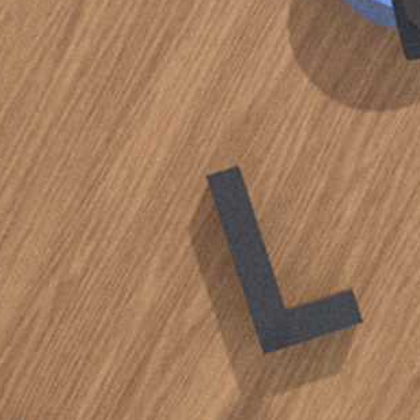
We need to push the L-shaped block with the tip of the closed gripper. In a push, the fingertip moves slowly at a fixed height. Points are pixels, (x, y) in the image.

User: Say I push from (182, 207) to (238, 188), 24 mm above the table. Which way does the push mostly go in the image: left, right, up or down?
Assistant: right

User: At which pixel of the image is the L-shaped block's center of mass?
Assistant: (271, 274)

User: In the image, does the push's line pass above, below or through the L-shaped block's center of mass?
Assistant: Above it

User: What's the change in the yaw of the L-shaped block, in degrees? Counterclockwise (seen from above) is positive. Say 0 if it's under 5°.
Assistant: -14
